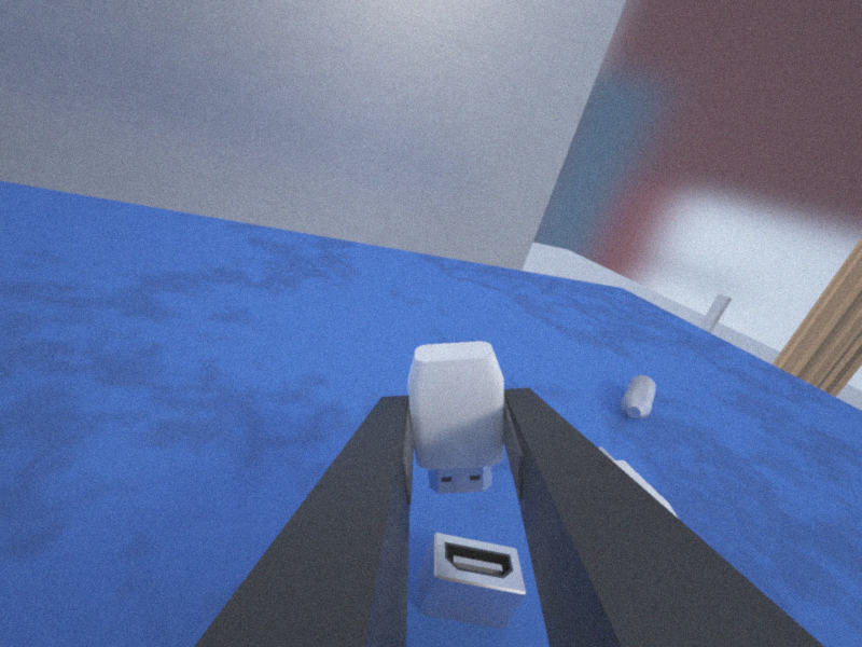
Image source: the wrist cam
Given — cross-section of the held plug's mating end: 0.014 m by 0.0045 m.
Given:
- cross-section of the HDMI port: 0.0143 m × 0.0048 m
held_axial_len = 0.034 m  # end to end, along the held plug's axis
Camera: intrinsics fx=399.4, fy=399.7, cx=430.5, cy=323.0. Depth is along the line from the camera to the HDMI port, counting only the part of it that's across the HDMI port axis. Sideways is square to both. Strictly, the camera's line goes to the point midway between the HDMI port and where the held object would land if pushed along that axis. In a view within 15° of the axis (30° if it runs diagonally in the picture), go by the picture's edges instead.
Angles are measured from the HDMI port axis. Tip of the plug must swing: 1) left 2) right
1
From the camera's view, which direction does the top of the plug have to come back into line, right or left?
Right
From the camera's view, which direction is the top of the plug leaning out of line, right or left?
Left
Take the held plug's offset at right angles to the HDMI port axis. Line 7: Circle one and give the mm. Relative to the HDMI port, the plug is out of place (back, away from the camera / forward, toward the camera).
Back, away from the camera, 5 mm
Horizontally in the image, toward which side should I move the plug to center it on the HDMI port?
The right.
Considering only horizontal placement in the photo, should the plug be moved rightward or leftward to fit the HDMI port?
It should be moved rightward.
